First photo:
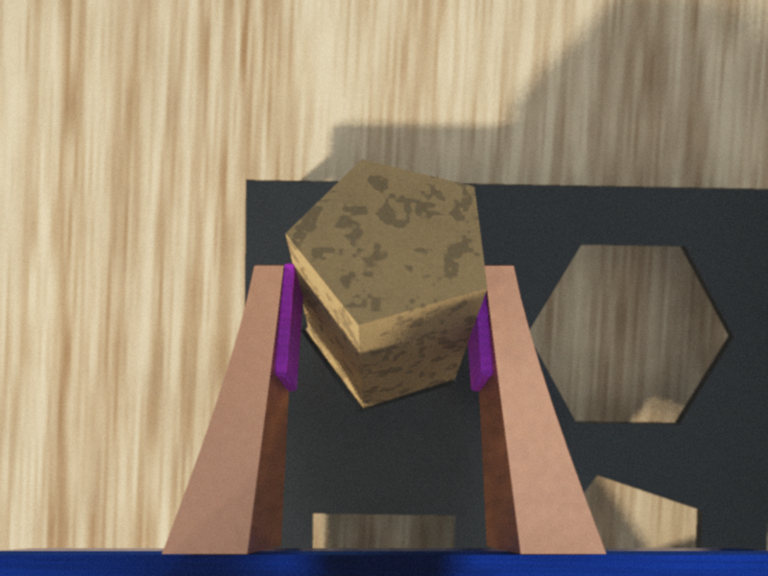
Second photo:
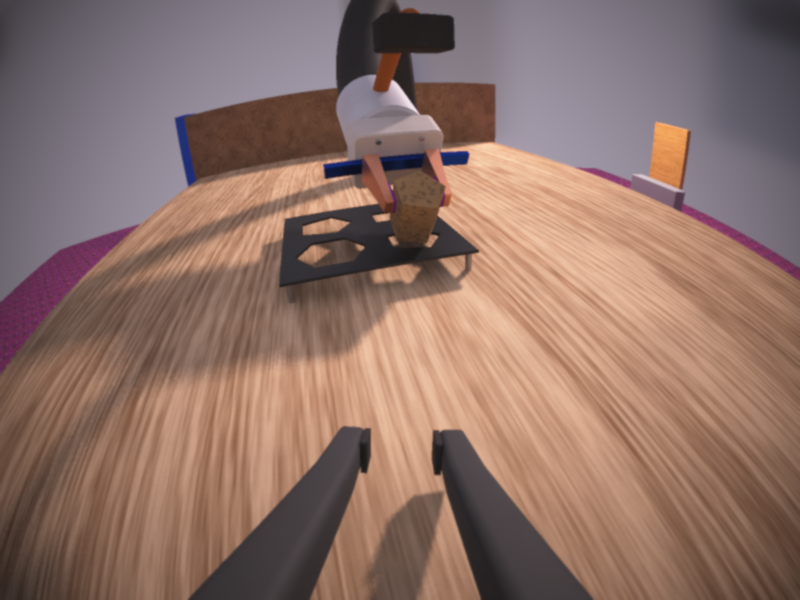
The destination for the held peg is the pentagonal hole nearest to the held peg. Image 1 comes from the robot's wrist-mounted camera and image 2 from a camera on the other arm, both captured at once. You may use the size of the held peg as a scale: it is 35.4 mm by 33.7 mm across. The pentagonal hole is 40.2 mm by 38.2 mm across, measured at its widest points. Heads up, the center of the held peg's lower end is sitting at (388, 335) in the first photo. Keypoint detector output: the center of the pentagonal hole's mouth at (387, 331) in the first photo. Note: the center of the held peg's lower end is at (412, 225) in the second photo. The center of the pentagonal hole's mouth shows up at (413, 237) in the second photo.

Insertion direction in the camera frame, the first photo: [-0.01, -0.03, 1.00]
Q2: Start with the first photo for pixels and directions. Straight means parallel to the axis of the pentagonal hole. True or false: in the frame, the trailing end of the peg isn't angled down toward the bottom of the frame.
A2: True
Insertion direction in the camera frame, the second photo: [0.05, 0.85, 0.53]
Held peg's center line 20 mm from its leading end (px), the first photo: (390, 292)
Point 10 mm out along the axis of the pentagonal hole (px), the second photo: (412, 225)
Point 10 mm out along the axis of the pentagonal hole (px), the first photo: (387, 336)
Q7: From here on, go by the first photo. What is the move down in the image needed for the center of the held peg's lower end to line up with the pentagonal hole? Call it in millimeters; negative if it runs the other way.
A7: +0.1
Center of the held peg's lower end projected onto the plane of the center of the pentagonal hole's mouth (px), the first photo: (387, 331)
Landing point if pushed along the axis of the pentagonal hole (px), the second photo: (412, 237)
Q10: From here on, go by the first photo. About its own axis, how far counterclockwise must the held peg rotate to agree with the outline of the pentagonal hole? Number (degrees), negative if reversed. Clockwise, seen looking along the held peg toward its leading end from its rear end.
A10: -1
